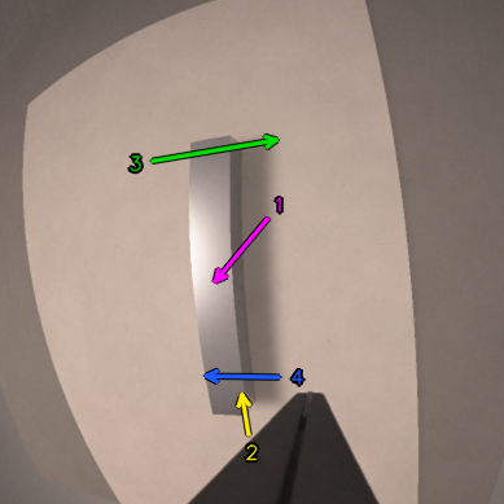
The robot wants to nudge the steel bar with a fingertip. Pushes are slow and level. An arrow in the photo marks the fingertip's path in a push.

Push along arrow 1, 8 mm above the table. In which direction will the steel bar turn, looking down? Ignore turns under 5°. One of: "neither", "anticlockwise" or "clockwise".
anticlockwise
